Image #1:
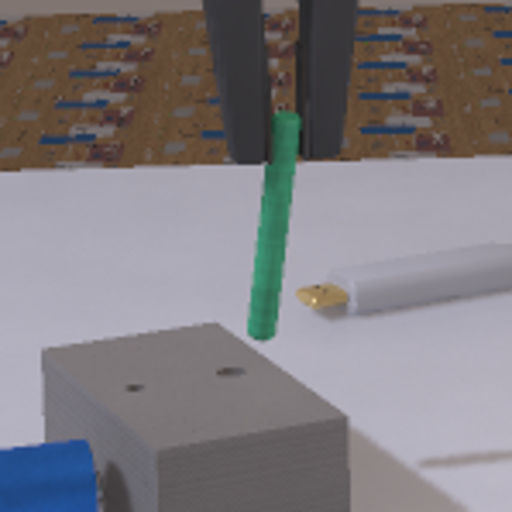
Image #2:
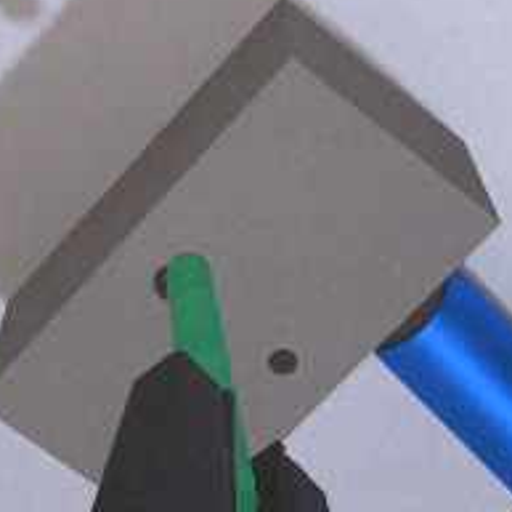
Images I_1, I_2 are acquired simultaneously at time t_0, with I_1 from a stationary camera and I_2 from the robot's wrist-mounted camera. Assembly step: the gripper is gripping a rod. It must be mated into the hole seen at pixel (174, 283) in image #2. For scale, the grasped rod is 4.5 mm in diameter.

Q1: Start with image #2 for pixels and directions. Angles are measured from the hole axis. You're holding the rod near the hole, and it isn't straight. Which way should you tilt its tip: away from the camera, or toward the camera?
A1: toward
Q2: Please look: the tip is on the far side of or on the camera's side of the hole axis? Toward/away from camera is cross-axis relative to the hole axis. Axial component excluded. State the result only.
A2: camera's side
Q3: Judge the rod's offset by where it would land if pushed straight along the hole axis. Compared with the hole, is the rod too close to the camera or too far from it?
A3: Too close
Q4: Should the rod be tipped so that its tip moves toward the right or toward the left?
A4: Its tip should move toward the right.
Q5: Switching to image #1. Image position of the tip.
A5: (261, 335)
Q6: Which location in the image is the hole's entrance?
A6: (231, 372)
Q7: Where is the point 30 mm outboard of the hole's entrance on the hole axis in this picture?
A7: (225, 181)
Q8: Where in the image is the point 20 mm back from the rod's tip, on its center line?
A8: (274, 216)
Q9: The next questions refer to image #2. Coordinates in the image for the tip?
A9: (188, 271)
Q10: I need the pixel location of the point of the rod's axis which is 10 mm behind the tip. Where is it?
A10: (195, 318)
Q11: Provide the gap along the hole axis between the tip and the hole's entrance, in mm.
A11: 6.9
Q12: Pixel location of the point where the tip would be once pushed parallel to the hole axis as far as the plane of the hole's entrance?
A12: (190, 231)
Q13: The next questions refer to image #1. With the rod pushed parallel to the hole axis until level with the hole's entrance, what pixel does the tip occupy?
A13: (262, 379)
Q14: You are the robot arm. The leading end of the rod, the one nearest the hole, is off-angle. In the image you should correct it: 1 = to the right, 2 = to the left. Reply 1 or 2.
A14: 1
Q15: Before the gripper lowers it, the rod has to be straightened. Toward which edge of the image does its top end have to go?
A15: Left
